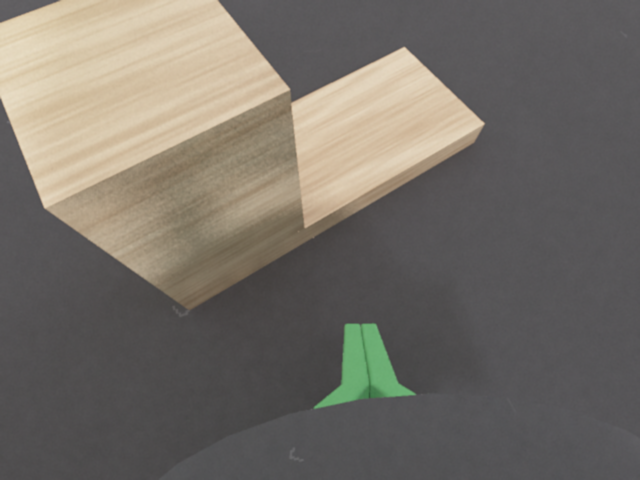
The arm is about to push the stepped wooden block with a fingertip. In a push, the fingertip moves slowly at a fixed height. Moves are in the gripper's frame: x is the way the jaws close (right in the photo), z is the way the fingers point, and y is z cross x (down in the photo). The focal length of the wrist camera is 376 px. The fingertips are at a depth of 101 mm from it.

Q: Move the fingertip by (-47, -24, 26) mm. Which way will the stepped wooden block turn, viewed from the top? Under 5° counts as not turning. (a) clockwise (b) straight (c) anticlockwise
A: a
